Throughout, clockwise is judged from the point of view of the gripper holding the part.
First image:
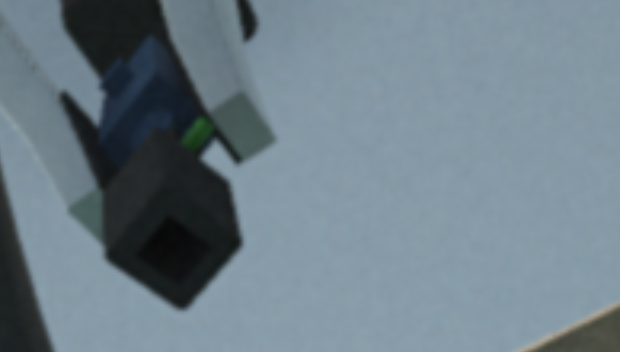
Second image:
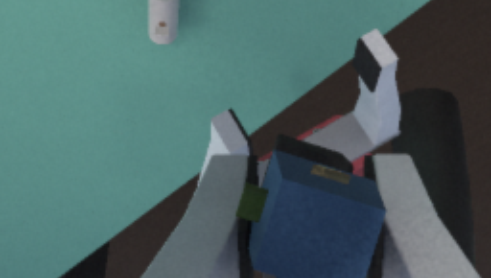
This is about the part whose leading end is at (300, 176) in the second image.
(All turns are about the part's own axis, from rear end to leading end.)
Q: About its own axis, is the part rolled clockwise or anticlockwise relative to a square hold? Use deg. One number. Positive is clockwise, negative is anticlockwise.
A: 18
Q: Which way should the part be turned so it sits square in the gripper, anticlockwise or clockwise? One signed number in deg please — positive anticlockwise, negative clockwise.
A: 18
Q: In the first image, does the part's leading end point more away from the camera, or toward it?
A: Toward
